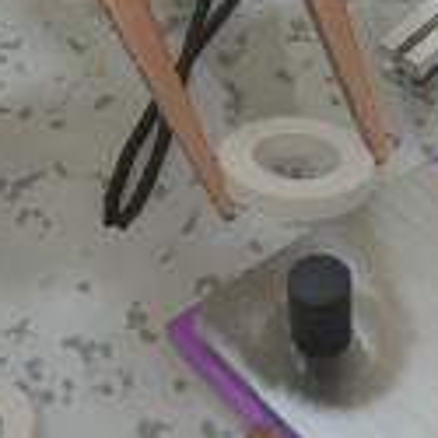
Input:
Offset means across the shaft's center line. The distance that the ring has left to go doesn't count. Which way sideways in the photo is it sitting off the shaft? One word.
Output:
left
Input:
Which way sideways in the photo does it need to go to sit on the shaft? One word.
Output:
right
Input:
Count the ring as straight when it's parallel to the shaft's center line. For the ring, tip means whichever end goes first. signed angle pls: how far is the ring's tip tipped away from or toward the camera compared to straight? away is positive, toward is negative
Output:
-14°
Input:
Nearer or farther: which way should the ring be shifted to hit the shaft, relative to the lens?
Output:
Nearer
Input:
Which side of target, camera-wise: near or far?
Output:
Far.
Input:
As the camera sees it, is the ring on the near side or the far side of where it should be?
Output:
the far side
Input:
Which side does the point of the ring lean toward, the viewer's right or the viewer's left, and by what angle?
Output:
The viewer's left, 6°
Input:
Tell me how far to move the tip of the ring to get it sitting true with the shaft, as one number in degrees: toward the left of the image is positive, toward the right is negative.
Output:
-6°
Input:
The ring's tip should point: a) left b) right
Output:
b
